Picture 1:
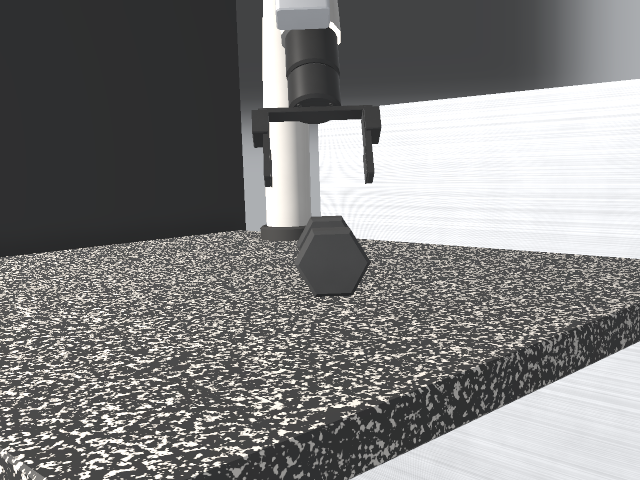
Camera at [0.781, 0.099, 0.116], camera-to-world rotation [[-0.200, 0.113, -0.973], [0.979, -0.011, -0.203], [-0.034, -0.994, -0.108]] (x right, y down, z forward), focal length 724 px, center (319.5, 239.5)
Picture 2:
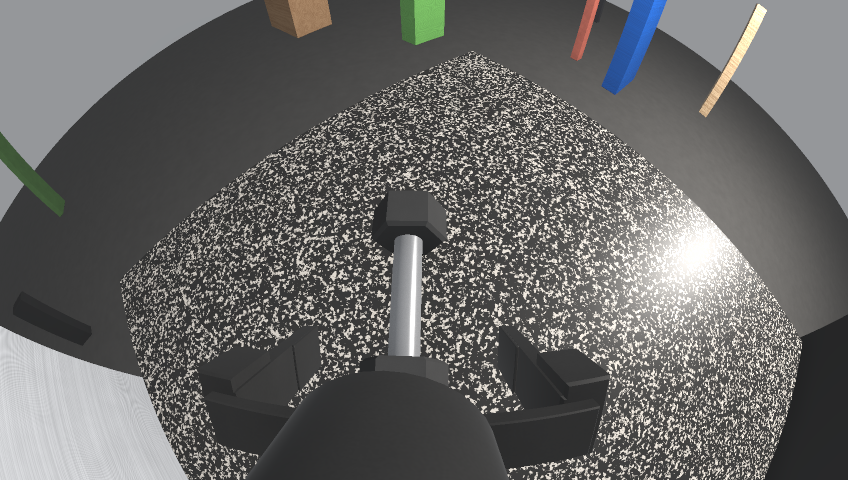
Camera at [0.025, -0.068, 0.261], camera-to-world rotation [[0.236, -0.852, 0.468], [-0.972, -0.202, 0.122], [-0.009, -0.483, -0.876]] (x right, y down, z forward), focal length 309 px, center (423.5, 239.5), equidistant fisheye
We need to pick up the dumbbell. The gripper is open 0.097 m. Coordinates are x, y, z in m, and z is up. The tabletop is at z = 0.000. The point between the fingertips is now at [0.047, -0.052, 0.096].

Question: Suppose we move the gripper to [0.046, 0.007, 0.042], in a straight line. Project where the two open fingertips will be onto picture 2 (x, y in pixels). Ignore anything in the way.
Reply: [275, 335] and [400, 341]

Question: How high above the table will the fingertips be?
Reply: 0.042 m

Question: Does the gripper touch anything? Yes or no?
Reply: Yes

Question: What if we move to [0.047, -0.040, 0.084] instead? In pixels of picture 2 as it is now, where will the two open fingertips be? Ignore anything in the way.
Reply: [309, 343] and [473, 345]

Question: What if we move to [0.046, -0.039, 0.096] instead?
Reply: [298, 340] and [474, 343]

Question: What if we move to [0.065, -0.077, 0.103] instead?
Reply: [369, 325] and [548, 319]

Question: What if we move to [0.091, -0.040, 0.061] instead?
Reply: [340, 290] and [480, 289]
